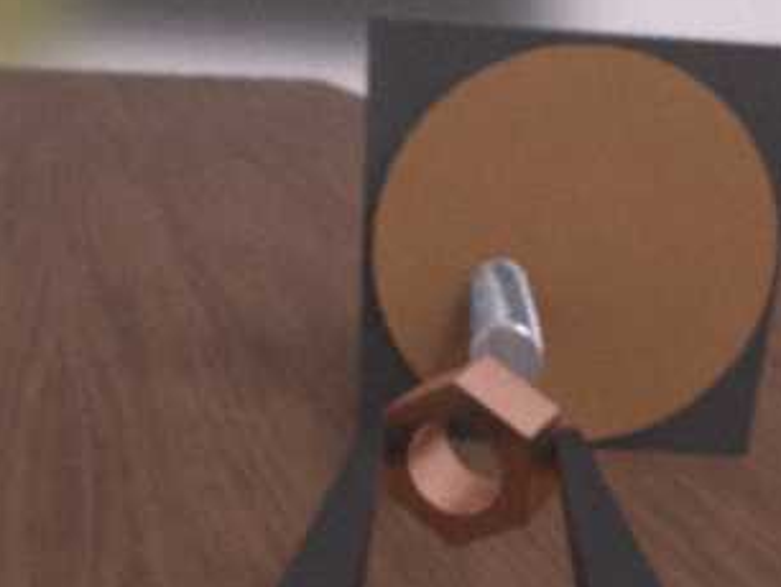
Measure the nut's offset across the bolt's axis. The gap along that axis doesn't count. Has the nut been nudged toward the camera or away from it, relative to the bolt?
Toward it

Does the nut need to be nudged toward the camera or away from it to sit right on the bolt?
Away from it

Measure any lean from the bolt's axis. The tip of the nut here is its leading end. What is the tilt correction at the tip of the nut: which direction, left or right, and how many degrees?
Left, 25°

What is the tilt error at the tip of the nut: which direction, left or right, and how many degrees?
Right, 25°

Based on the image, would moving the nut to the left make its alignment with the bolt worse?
Yes

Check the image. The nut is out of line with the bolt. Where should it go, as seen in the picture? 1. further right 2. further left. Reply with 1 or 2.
1

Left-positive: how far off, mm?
4.3 mm
